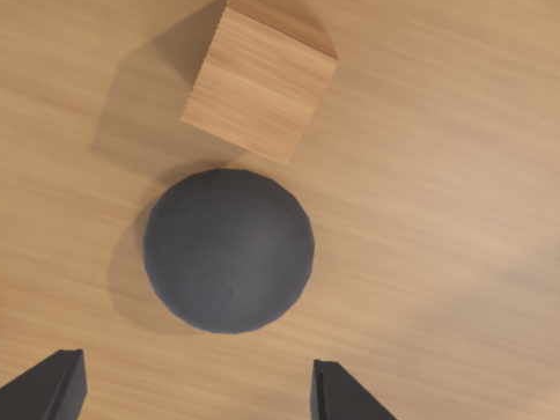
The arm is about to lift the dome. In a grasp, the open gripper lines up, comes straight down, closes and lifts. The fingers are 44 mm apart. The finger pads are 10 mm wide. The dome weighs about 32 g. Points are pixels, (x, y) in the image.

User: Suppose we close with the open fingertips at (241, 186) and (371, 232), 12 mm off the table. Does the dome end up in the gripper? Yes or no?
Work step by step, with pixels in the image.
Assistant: Way in: a finger hits the dome at (234, 209).
Answer: No
